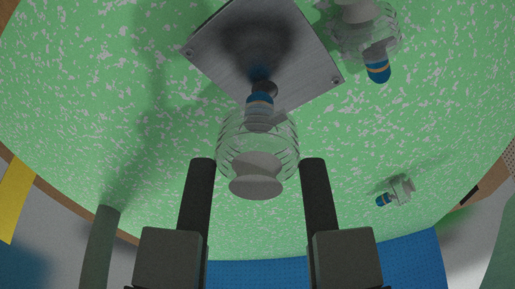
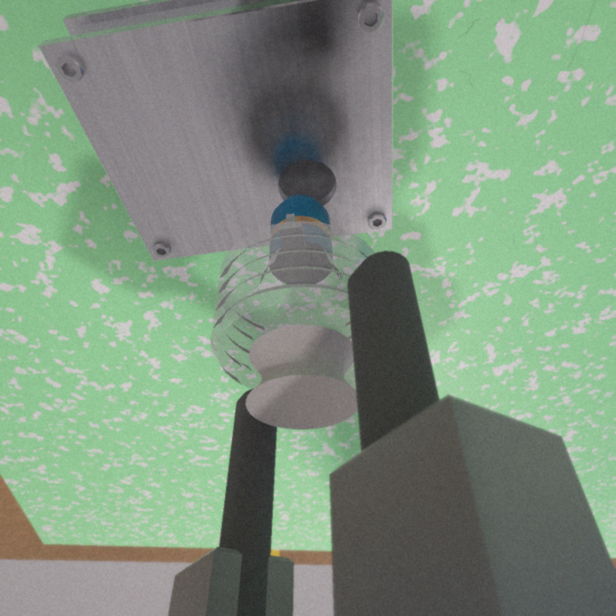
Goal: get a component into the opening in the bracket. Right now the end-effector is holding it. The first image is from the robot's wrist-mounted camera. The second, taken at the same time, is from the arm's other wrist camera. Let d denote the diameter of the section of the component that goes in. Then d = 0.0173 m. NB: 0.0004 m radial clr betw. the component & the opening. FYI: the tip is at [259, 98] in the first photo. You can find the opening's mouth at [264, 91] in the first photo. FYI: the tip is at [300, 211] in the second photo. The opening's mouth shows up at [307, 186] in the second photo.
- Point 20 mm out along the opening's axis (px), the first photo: [265, 110]
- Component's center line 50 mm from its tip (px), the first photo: [256, 163]
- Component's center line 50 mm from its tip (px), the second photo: [302, 350]
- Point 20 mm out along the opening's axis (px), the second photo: [310, 227]
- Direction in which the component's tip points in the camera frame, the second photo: [-0.02, -0.77, 0.63]
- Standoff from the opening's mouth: 9.6 mm
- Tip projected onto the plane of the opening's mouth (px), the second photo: [299, 193]
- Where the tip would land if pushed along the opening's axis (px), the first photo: [259, 89]

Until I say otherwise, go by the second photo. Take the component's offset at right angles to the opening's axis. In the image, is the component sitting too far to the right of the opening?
No

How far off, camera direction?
2.3 mm too far from the camera.

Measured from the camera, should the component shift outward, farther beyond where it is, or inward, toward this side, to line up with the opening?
Inward

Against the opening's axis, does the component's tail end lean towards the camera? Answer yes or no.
No

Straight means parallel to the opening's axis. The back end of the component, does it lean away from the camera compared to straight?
Yes

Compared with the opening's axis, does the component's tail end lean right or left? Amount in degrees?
Left, 1°
